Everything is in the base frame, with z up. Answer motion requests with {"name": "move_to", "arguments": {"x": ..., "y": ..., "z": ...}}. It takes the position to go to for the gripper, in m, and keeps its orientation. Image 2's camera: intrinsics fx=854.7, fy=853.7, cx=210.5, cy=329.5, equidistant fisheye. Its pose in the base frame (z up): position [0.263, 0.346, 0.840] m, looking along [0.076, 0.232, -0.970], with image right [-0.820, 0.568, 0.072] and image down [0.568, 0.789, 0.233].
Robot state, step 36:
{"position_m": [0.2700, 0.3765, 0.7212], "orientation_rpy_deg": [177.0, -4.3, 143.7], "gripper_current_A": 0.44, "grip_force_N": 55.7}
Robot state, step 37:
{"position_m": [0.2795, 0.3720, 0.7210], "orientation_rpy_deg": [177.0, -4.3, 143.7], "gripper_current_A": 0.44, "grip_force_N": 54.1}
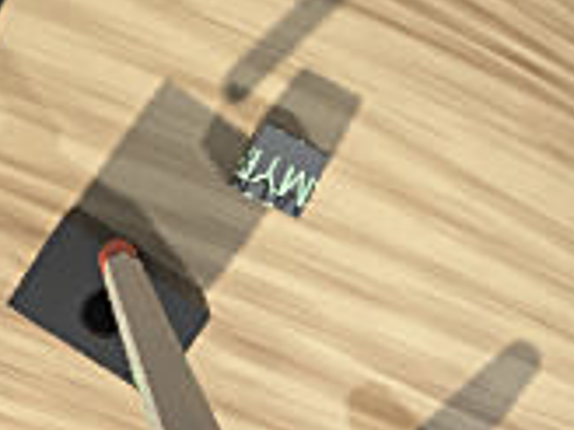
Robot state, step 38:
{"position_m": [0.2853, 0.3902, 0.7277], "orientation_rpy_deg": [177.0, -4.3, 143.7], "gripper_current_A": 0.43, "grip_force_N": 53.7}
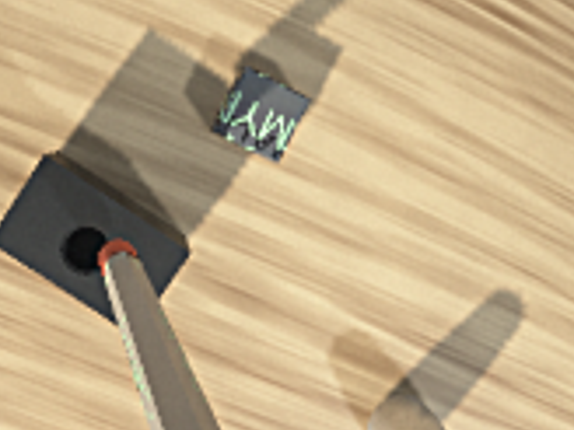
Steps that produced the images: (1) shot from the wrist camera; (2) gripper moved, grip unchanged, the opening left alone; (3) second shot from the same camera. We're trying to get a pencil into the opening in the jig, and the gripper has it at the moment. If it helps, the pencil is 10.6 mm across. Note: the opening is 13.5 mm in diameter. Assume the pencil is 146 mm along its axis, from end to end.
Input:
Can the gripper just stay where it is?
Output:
{"name": "move_to", "arguments": {"x": 0.2853, "y": 0.3902, "z": 0.7277}}
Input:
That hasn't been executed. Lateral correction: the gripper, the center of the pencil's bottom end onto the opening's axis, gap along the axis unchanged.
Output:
{"name": "move_to", "arguments": {"x": 0.2931, "y": 0.3842, "z": 0.7277}}
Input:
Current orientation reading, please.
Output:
[177.0, -4.3, 143.7]
